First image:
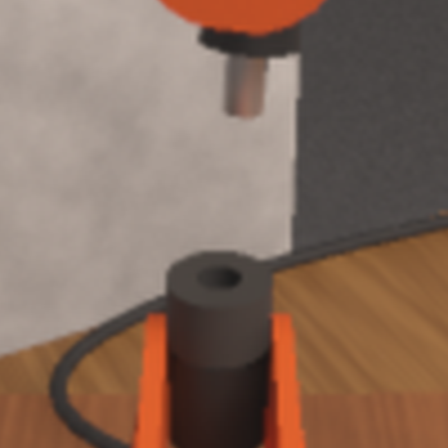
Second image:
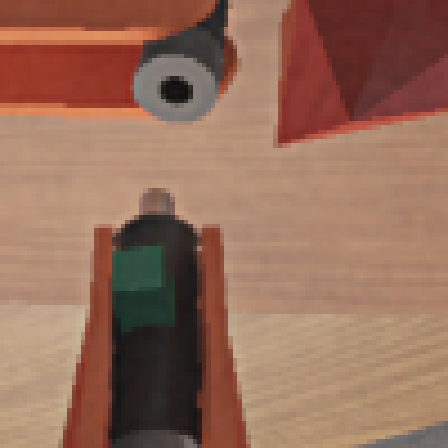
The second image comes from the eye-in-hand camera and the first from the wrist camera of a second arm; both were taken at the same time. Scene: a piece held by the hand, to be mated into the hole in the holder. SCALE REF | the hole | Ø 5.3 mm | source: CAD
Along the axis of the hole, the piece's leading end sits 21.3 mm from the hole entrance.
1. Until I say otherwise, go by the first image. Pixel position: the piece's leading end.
(241, 111)
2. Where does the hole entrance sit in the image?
(219, 277)
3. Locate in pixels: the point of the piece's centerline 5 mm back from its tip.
(246, 67)
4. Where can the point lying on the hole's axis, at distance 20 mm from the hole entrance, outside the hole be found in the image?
(220, 121)
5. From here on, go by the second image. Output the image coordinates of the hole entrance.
(175, 90)
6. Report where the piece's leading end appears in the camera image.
(156, 199)
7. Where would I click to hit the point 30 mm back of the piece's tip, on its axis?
(155, 384)
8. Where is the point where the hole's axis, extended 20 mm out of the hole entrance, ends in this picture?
(158, 180)
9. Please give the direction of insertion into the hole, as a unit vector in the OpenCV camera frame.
[0.20, -0.62, 0.76]
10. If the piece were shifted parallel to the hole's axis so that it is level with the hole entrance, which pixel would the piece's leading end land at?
(174, 102)
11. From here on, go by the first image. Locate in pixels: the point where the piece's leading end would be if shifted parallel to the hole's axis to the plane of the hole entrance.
(238, 280)
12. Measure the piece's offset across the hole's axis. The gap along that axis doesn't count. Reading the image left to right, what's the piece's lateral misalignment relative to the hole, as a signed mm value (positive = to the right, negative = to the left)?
+2.2 mm
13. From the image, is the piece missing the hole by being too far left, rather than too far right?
No
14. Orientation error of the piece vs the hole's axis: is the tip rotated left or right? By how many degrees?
Left, 5 degrees
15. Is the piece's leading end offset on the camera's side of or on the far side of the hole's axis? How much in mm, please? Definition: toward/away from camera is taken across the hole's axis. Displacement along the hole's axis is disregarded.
Camera's side, 0.5 mm
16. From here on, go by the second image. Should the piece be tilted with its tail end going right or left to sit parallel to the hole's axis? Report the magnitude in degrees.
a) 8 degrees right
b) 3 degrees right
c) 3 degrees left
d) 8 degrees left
d
